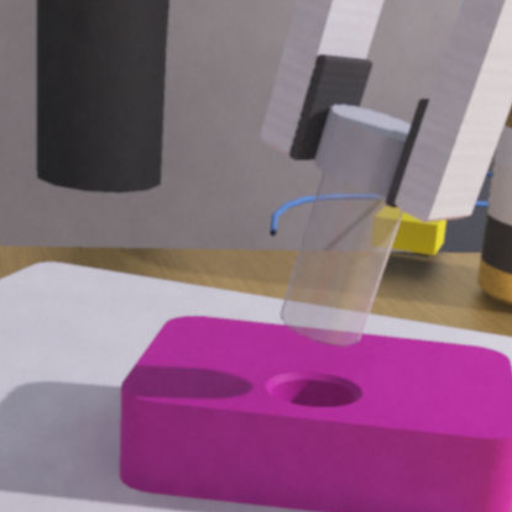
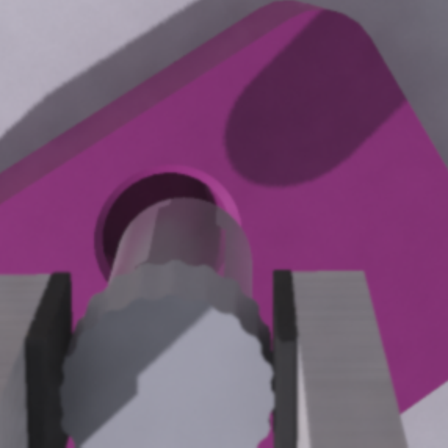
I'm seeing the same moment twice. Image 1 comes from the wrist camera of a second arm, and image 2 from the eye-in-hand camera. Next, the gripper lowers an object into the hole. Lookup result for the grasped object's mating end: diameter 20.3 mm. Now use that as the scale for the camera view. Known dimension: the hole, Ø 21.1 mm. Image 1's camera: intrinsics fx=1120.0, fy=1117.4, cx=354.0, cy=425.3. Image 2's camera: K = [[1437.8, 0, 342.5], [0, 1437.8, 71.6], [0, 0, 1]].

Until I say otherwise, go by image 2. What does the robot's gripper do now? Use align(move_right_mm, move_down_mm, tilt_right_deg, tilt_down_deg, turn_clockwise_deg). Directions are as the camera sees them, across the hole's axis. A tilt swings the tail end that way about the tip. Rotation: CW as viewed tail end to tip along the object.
align(0.0, 0.1, 12, -4, 0)
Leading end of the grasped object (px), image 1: (319, 328)
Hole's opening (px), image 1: (314, 388)
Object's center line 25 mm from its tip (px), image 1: (350, 233)
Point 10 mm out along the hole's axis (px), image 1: (317, 350)
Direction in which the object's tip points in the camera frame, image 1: [-0.30, 0.86, 0.42]
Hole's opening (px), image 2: (168, 238)
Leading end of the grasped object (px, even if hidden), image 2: (184, 260)
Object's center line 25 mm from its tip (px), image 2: (177, 318)
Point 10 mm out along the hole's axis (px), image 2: (178, 252)
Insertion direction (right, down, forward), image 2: [-0.27, -0.11, 0.96]
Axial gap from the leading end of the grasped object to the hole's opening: 16 mm
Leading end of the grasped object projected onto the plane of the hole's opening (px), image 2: (168, 237)
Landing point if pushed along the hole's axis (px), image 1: (314, 389)
